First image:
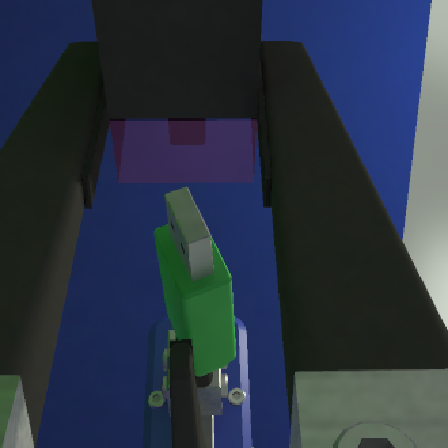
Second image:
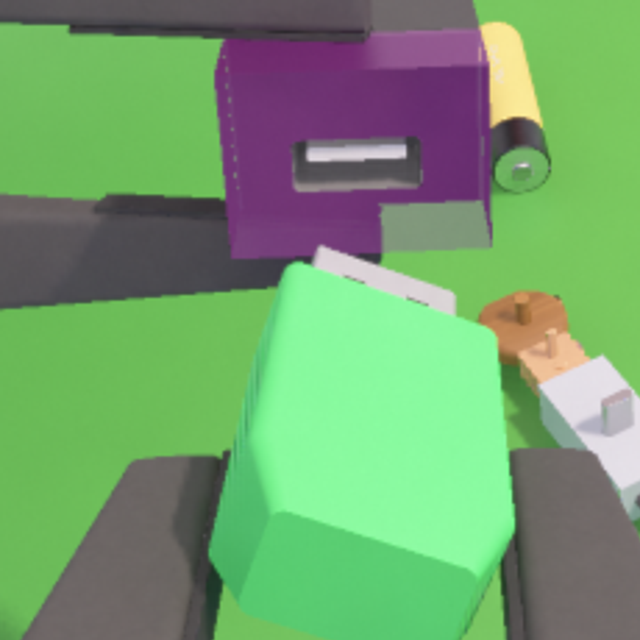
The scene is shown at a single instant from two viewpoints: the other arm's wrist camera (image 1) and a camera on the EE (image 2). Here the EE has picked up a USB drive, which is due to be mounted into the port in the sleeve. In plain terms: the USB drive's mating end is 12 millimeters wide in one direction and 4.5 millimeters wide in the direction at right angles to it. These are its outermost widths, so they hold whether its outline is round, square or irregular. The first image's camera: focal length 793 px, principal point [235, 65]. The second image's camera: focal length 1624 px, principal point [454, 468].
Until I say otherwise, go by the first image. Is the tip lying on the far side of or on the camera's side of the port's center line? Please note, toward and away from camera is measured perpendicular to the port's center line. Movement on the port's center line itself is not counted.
Far side
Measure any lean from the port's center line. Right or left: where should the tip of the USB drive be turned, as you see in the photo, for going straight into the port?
right
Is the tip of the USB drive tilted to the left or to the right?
The tip is tilted to the left.
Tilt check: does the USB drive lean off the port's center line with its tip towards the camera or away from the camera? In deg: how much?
Away, 2°
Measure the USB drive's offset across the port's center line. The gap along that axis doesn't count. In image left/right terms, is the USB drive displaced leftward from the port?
Yes
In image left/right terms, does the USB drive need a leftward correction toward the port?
No
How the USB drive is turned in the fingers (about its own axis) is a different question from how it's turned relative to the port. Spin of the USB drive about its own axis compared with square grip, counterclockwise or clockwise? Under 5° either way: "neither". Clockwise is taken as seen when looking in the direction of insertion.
Clockwise
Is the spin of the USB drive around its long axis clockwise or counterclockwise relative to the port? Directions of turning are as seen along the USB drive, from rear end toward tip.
Clockwise
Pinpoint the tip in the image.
[186, 213]
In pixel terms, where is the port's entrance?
[188, 112]
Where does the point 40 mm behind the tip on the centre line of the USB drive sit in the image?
[200, 329]
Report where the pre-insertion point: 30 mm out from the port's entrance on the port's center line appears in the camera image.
[193, 226]
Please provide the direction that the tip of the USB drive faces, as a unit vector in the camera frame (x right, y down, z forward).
[-0.03, -0.74, -0.67]
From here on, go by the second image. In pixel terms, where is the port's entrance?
[357, 164]
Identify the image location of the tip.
[378, 292]
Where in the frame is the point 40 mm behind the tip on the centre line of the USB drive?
[361, 532]
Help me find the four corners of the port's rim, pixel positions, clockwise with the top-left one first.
[290, 141], [421, 136], [422, 187], [294, 192]
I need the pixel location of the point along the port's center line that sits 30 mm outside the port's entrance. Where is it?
[358, 288]
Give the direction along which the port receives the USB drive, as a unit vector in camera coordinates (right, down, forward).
[-0.06, -0.50, 0.87]
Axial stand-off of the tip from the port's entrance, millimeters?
28 mm
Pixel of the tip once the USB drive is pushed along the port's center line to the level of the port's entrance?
[374, 174]
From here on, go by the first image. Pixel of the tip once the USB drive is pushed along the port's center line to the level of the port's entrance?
[181, 104]
